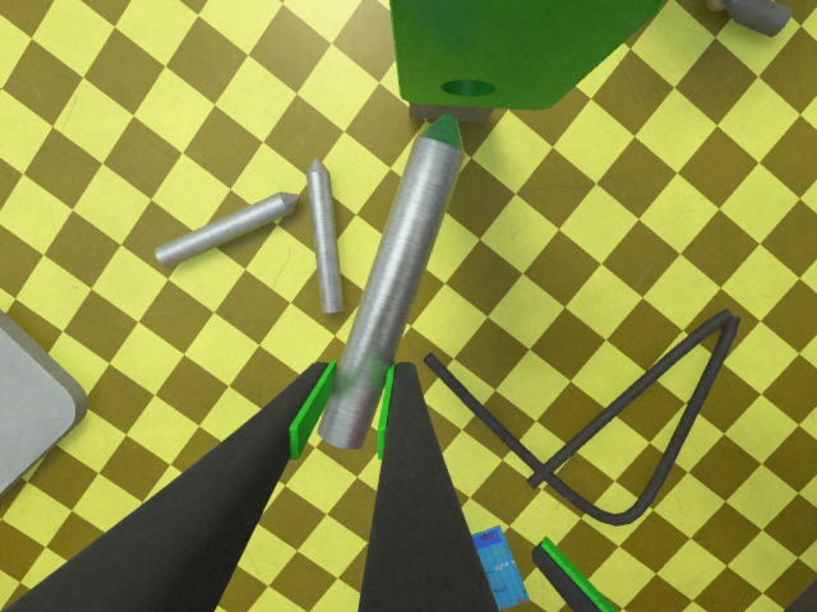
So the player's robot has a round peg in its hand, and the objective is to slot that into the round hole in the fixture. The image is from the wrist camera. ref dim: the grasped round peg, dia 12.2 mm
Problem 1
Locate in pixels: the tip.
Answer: (450, 115)
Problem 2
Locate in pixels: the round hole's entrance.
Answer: (468, 88)
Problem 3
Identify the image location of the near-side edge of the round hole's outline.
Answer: (469, 79)
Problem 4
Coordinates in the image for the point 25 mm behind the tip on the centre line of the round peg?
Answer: (414, 222)
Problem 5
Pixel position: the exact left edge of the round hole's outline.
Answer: (440, 87)
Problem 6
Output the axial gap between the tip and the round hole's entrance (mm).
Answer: 7
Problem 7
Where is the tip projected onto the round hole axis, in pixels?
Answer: (466, 120)
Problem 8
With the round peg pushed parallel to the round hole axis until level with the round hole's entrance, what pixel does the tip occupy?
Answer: (453, 82)
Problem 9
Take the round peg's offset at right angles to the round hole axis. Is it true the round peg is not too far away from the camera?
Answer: Yes
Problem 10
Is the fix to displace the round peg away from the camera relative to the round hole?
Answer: Yes
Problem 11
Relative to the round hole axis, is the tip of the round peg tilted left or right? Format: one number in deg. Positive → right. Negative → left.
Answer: 15.6
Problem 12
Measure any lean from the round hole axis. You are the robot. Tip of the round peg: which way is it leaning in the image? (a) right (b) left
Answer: a
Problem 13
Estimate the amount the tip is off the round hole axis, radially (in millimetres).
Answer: 5
